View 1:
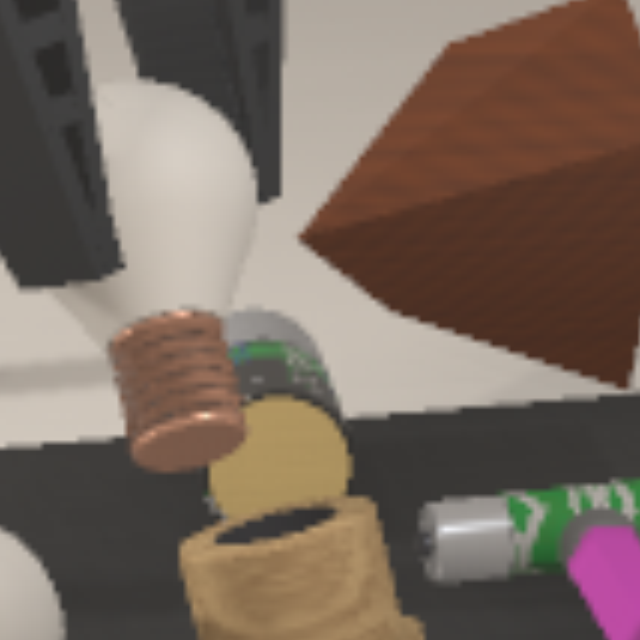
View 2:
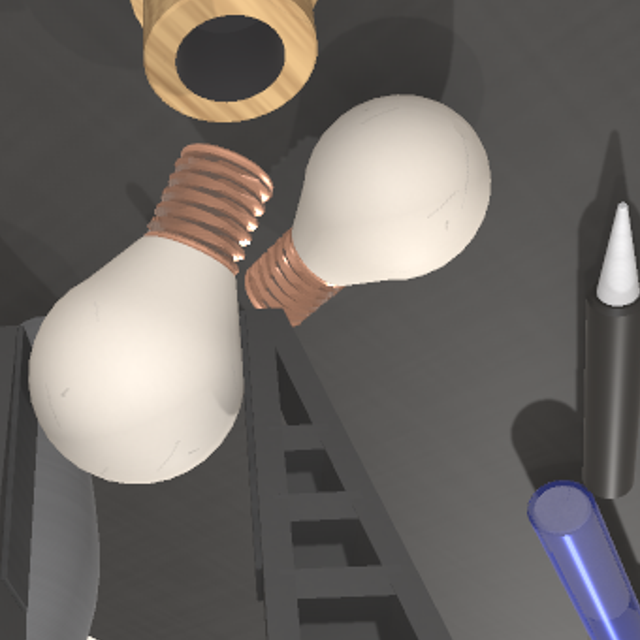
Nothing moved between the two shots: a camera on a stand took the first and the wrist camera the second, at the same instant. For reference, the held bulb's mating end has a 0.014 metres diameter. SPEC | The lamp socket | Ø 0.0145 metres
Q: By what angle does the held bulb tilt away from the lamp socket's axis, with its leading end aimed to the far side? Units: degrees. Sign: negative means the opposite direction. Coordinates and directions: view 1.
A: -33
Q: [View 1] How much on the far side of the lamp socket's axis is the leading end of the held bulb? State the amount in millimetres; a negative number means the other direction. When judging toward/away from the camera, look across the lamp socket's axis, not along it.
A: +6.6
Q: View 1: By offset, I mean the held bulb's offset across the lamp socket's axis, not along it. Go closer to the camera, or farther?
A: Closer.
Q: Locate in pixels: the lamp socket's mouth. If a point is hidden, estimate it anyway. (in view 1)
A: (275, 525)
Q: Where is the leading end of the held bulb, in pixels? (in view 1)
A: (191, 447)
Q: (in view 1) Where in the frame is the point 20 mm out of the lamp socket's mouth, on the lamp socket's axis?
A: (235, 355)
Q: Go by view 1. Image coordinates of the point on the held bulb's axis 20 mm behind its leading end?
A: (154, 290)
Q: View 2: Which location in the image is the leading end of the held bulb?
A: (228, 168)
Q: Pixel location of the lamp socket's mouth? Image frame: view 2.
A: (230, 60)
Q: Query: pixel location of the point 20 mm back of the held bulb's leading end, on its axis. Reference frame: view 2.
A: (169, 300)
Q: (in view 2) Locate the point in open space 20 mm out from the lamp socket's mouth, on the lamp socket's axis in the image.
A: (237, 174)
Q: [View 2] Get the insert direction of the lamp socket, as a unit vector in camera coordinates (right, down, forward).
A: [0.00, -0.87, 0.50]
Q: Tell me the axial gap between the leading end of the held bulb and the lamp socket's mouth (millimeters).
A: 9.9
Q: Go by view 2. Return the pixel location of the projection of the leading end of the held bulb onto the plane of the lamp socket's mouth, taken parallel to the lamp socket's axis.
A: (225, 115)
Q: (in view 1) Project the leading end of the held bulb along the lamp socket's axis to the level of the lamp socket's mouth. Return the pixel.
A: (211, 529)
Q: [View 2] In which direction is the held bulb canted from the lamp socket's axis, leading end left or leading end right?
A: right
